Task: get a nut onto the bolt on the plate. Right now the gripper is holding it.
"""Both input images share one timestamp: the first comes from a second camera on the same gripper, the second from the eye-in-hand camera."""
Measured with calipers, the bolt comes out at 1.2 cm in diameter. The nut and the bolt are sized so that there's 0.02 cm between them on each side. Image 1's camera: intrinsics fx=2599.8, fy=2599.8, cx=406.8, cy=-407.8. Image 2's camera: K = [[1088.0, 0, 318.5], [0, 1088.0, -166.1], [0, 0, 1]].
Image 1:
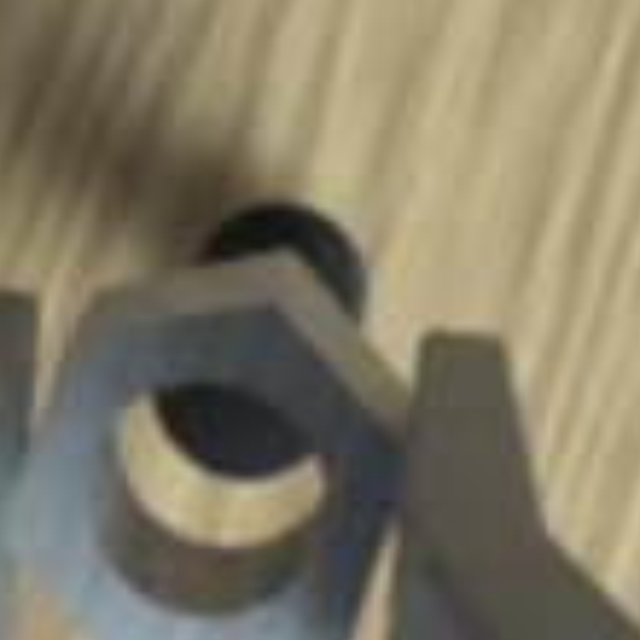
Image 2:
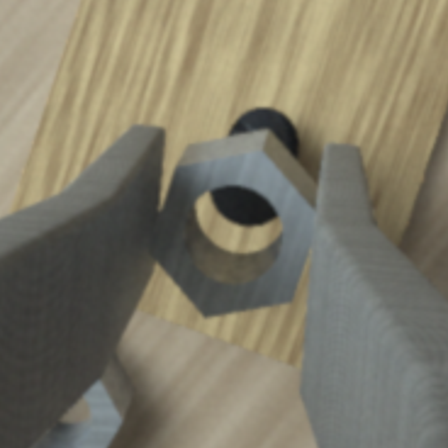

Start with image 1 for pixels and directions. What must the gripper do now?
It's lined up and straight, so push it straight on.
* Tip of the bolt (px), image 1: (244, 387)
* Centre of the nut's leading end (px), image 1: (228, 435)
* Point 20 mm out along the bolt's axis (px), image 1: (203, 506)
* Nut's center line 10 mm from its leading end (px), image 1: (206, 498)
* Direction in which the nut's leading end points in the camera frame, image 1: [0.05, 0.00, 1.00]
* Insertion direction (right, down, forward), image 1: [0.04, 0.00, 1.00]
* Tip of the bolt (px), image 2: (248, 187)
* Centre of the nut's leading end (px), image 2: (242, 206)
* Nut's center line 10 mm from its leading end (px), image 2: (233, 234)
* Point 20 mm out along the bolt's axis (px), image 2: (231, 240)
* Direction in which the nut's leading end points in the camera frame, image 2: [0.04, 0.00, 1.00]
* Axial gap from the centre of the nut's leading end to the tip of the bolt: 8 mm
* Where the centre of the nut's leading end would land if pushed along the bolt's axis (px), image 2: (249, 186)
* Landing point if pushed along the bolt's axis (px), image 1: (244, 389)
